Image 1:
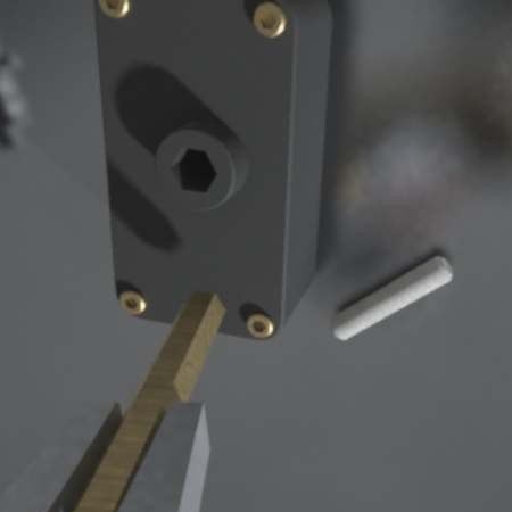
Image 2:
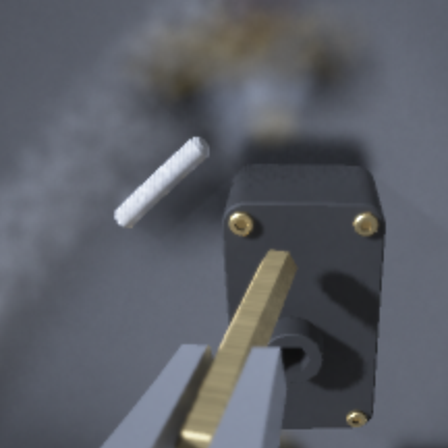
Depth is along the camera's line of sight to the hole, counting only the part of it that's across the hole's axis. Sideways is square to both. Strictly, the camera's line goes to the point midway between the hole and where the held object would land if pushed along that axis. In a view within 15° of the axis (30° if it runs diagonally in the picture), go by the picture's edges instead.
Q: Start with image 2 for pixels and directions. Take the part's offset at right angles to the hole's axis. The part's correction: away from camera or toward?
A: Away from the camera.
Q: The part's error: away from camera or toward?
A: Toward the camera.
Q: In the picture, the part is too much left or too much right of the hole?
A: Too much left
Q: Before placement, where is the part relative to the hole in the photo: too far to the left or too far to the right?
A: It's too far to the left.
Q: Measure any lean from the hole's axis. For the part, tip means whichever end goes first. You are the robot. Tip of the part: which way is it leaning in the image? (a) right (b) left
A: a
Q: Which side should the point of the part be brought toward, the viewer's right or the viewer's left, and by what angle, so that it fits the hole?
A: The viewer's left, 11°
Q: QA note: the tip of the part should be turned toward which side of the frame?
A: Left
